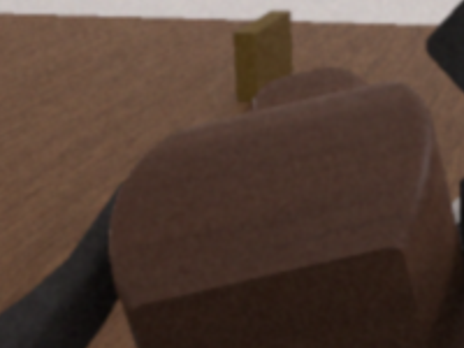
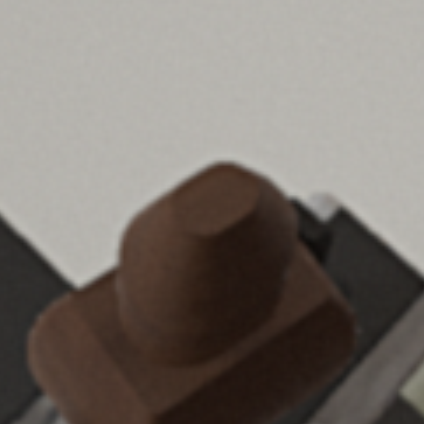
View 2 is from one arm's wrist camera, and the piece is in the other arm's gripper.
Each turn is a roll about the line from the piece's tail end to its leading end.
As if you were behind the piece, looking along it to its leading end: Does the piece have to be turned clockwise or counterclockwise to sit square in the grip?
Clockwise
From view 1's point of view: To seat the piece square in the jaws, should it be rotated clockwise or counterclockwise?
Clockwise
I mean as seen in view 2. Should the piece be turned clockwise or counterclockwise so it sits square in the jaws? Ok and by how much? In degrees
12° counterclockwise
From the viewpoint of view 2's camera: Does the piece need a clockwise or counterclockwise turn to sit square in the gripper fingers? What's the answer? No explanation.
Counterclockwise
